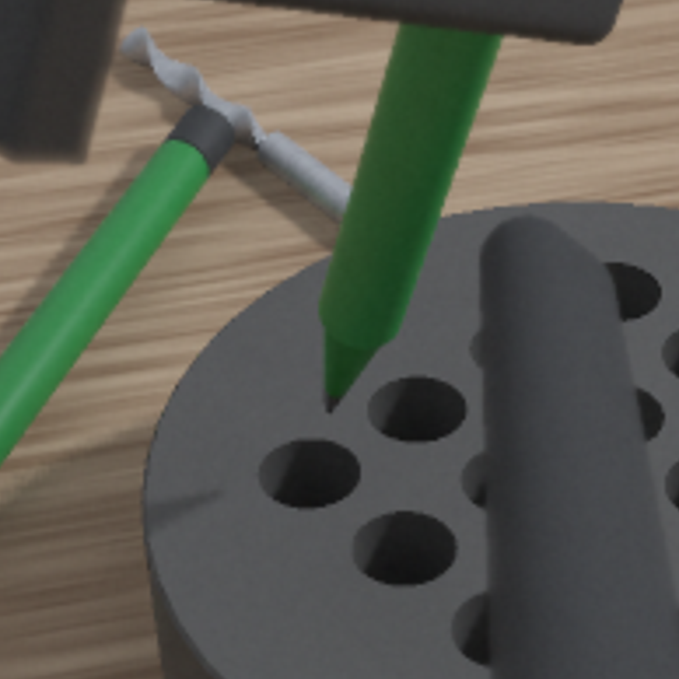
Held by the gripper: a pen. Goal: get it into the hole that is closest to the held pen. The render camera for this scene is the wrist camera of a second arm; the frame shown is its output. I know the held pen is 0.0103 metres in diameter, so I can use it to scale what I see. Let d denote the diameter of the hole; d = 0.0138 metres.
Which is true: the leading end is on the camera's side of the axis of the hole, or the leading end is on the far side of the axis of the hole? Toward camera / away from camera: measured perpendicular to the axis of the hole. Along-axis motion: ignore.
camera's side
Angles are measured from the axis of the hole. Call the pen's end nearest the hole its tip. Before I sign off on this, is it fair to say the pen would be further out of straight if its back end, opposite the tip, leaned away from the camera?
No
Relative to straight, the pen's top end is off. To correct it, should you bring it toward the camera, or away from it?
away
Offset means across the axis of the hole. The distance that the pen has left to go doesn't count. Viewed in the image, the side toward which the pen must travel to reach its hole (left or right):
Left
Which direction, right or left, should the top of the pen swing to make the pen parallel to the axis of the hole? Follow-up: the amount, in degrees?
11° left
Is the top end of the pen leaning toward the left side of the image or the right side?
Right side
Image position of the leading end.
(328, 410)
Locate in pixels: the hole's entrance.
(309, 473)
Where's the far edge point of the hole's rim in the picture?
(307, 438)
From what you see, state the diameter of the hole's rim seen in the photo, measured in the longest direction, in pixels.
103
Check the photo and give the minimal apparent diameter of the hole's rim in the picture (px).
70
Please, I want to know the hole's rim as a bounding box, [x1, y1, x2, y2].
[258, 438, 361, 508]
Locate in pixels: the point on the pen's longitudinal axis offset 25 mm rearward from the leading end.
(362, 305)
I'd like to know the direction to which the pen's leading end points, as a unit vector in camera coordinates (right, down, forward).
[-0.21, 0.42, 0.88]
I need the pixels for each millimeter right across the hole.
7.5
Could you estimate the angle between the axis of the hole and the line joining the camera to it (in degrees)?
47
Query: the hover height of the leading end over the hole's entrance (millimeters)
12.6
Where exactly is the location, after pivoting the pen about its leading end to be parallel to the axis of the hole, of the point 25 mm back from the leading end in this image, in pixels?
(320, 254)
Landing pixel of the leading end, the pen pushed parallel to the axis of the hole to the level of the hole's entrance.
(332, 481)
